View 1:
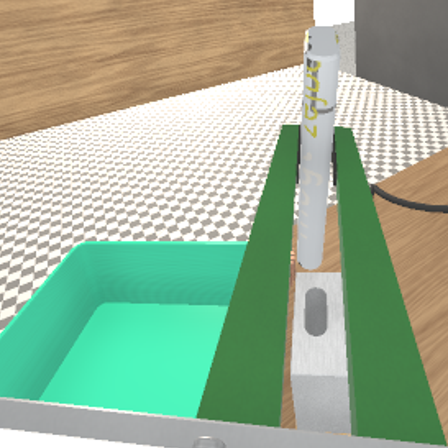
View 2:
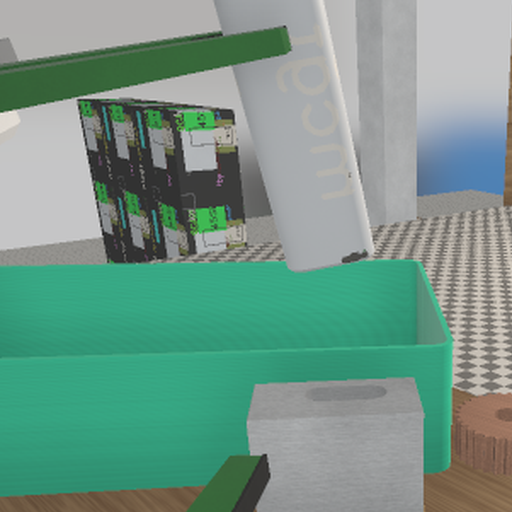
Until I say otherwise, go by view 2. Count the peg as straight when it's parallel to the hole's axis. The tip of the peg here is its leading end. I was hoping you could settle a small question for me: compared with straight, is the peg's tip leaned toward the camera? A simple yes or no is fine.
No
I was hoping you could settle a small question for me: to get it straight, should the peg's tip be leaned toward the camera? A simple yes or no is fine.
Yes
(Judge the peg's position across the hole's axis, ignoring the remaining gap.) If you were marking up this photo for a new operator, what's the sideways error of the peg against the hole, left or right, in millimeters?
Left, 2.5 mm
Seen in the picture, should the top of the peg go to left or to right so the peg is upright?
right
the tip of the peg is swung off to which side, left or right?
right
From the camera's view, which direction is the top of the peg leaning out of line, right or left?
Left
